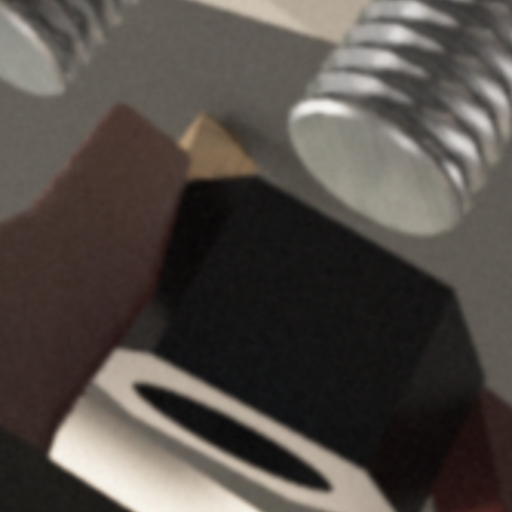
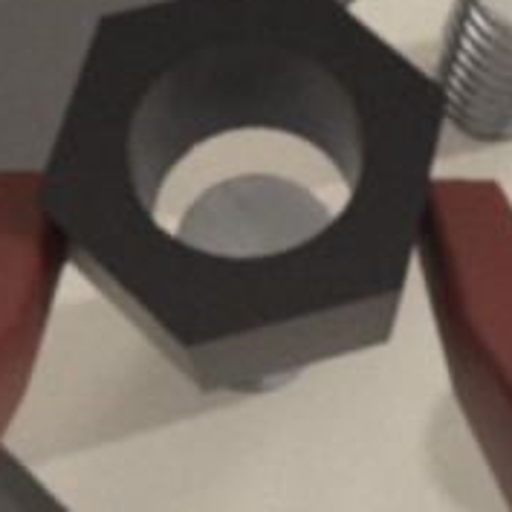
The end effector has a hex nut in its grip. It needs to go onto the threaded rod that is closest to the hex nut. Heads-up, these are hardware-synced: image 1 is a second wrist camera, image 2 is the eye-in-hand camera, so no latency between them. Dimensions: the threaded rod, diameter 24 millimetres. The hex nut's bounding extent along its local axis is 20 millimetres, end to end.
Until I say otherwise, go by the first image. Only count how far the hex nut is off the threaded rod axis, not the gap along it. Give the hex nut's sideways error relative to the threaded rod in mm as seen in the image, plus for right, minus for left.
+1.6 mm
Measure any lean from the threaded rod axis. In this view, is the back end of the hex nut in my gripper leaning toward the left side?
No
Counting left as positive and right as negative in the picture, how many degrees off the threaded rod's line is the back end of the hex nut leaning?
-4.3°
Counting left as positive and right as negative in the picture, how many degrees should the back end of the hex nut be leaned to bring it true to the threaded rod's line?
4.3°
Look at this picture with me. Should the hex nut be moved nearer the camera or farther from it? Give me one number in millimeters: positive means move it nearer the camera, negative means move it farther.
-1.1 mm
